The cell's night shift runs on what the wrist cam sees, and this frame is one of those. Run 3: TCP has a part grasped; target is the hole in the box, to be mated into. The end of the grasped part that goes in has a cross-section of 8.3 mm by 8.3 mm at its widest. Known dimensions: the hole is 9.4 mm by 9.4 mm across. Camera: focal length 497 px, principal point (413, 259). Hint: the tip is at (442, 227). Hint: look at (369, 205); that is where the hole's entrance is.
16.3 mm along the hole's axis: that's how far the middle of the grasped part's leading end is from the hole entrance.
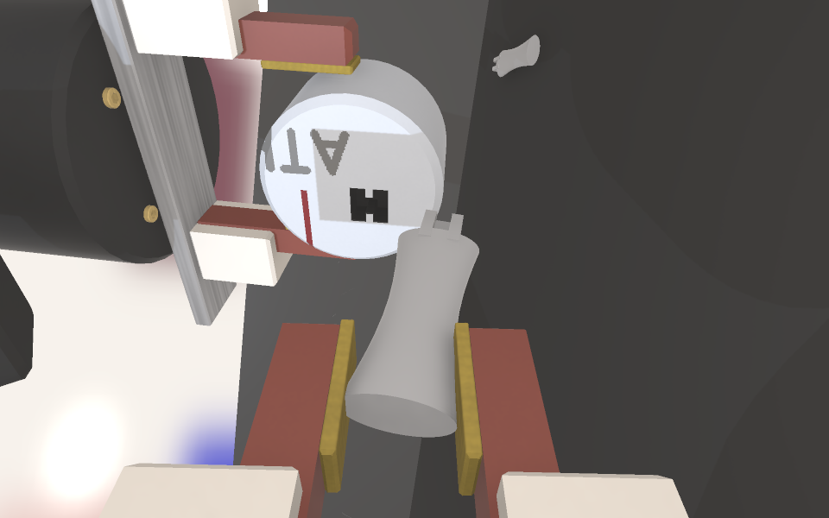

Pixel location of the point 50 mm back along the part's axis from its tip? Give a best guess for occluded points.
(397, 410)

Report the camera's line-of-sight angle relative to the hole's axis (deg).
32.4 degrees

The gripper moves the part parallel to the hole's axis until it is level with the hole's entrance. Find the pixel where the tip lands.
(445, 191)

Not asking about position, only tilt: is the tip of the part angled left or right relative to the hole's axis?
Right

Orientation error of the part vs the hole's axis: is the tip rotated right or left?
Right

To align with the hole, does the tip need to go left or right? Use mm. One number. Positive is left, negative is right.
18.3

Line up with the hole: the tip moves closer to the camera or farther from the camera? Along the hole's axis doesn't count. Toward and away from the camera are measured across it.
Farther

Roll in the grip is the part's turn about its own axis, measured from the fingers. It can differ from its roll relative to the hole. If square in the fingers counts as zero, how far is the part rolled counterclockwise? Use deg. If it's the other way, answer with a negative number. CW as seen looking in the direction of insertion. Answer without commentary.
-2.4

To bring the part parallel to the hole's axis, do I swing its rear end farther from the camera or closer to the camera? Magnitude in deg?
Farther, 0.3 degrees

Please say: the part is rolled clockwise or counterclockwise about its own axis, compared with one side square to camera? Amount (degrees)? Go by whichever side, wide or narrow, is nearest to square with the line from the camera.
Counterclockwise, 5.6 degrees

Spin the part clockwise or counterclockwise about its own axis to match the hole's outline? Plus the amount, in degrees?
Counterclockwise, 2.2 degrees
